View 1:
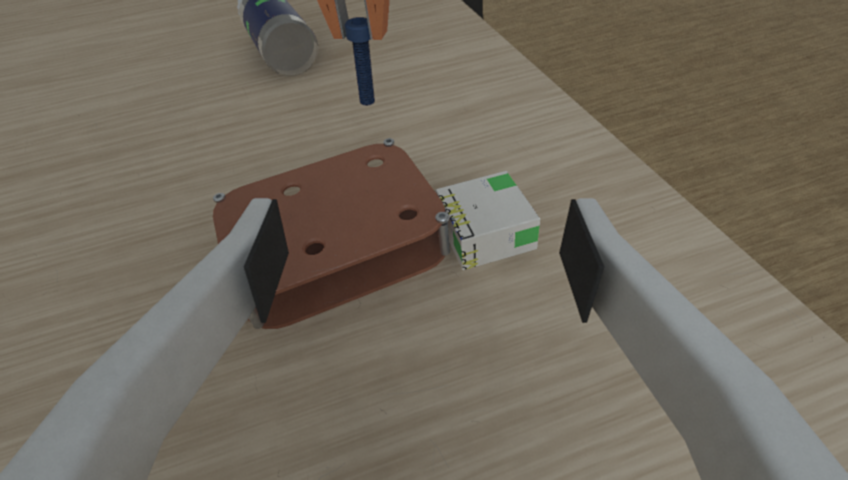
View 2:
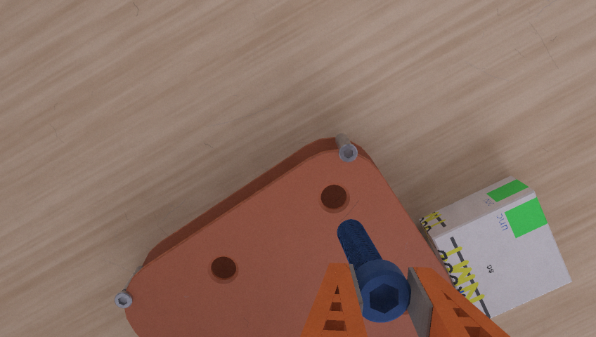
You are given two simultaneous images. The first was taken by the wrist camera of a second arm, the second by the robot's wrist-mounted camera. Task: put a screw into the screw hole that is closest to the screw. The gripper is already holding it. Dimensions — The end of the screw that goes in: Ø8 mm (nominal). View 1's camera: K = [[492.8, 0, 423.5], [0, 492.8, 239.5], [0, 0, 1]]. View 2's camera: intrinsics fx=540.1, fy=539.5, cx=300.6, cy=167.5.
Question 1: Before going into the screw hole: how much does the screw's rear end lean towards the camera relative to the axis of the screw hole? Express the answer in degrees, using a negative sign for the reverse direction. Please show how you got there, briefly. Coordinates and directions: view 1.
If it were straight, the screw would be seen about 61° from end-on
It's seen about 59° from end-on
Its rear end leans 61 - 59 = 2° closer to the camera, so its leading end points farther from the camera
Final answer: 2
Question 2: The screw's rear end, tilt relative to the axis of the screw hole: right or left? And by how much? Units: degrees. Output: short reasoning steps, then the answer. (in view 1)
Leading end at [367, 101]
30 mm back along its center line: [360, 43]
If it were straight, that would be at [356, 43]
The difference has a component of 4.5 px right
At about 2.2 px/mm, that's 4.5 / 2.2 = 2.0 mm
Its rear end leans asin(2.0 / 30) = 4° that way, so its leading end points left
Final answer: 4° right
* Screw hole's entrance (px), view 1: [374, 160]
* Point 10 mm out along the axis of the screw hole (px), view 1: [371, 145]
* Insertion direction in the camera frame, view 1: [0.09, 0.69, 0.72]
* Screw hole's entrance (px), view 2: [334, 198]
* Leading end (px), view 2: [350, 231]
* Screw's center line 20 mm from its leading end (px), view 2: [364, 260]
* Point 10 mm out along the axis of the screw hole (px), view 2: [336, 206]
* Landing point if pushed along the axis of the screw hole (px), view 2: [339, 195]
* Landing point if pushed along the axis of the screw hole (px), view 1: [378, 159]
